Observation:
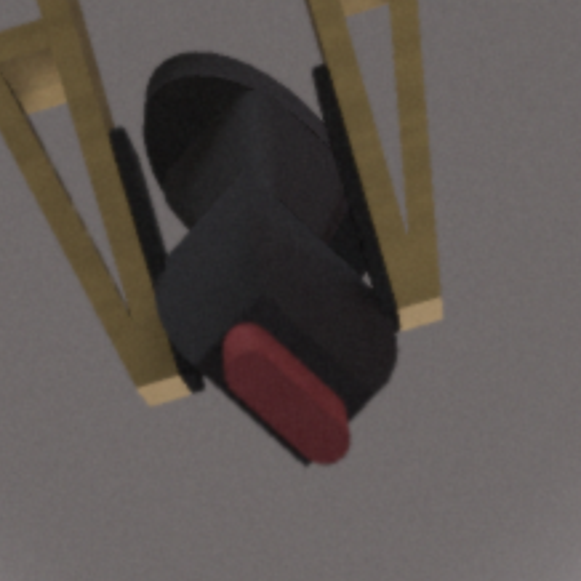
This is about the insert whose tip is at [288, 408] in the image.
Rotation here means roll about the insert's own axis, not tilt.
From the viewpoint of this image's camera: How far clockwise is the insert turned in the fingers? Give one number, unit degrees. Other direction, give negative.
-30.8
